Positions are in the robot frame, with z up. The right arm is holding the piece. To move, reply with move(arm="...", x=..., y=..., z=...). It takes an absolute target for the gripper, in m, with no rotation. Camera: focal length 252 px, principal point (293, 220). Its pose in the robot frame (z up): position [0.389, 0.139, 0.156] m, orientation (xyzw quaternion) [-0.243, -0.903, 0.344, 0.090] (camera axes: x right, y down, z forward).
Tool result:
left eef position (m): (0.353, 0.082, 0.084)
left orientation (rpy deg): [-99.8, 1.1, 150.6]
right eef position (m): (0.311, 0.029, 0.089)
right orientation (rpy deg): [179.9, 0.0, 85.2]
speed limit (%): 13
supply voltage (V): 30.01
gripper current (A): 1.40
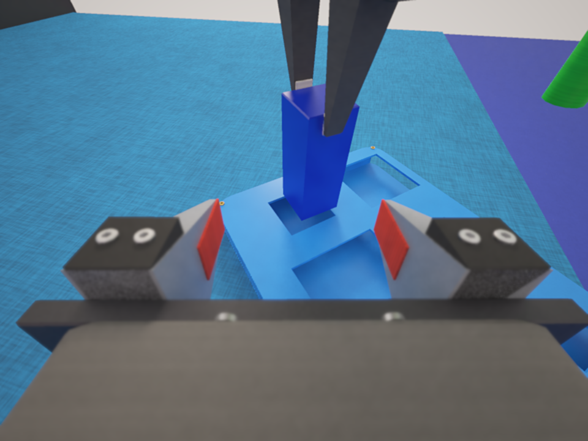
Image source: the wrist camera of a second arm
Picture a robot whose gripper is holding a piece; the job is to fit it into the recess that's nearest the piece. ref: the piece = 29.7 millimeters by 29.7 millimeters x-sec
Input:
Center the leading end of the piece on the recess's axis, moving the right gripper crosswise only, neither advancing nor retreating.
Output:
move(arm="right", x=0.319, y=0.030, z=0.089)
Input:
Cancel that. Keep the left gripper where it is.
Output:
move(arm="left", x=0.353, y=0.082, z=0.084)
